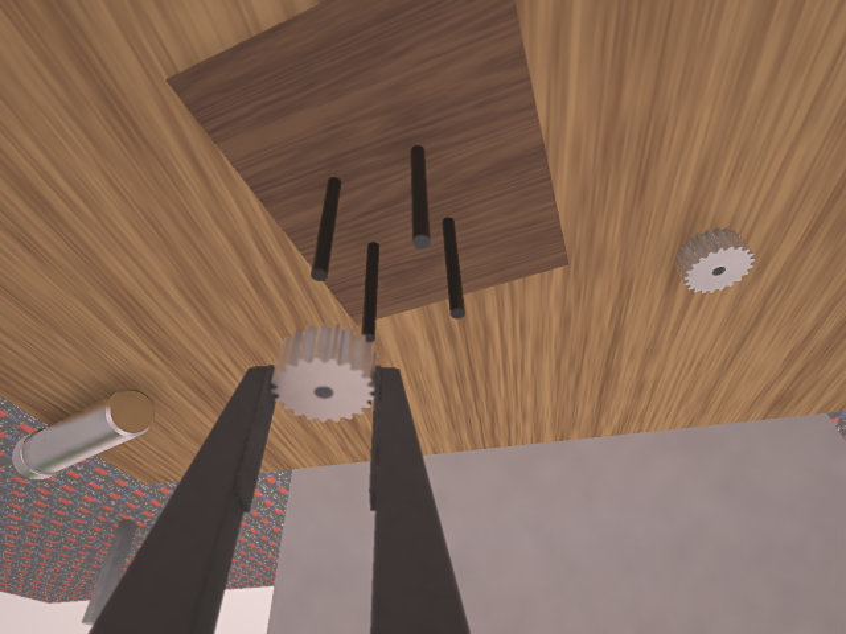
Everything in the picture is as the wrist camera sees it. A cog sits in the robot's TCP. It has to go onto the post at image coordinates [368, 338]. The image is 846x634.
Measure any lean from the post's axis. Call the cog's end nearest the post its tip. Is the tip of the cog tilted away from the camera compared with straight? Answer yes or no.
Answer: yes
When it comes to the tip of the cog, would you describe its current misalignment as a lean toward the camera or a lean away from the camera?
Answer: Away
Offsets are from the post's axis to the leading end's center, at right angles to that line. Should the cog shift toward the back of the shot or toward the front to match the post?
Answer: Toward the back
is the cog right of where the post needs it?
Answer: no
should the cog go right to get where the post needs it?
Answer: yes
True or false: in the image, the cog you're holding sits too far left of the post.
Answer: True
